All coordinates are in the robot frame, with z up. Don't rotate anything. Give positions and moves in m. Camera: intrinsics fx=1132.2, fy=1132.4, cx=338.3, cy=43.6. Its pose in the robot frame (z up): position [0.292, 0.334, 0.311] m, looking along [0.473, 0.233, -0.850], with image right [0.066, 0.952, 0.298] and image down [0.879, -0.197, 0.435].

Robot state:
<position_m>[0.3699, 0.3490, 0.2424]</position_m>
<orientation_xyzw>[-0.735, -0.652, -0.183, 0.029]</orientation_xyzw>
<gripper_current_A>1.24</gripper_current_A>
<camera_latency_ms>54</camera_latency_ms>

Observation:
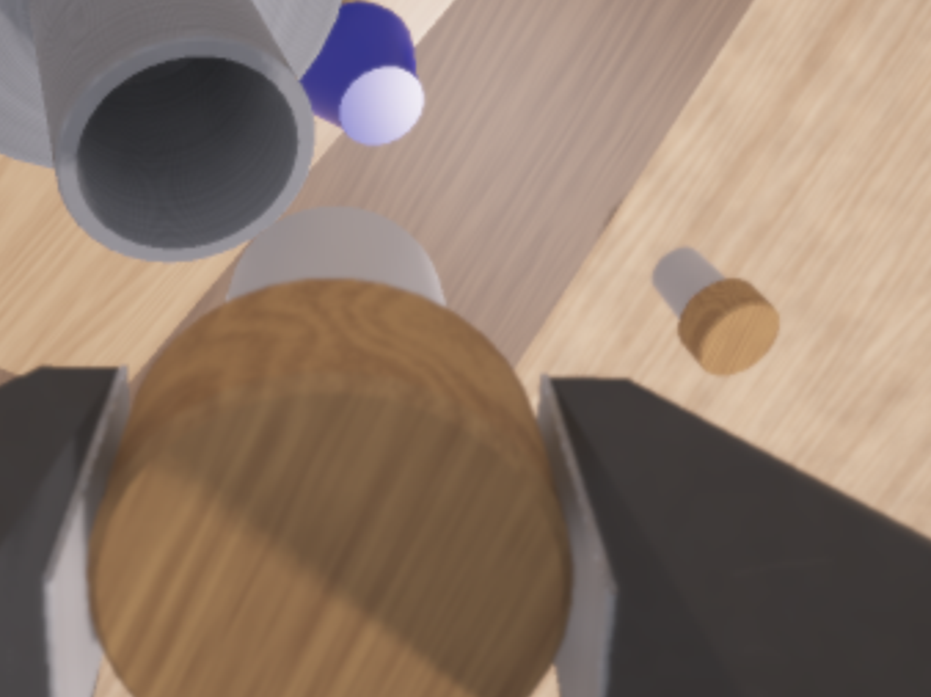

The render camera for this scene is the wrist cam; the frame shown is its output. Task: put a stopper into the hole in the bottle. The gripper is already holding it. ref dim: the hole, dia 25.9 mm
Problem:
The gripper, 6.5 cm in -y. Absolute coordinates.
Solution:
[0.3699, 0.2840, 0.2424]
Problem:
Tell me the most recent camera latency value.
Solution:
54 ms
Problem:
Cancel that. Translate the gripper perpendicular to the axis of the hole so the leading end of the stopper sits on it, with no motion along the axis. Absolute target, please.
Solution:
[0.3590, 0.3379, 0.2424]
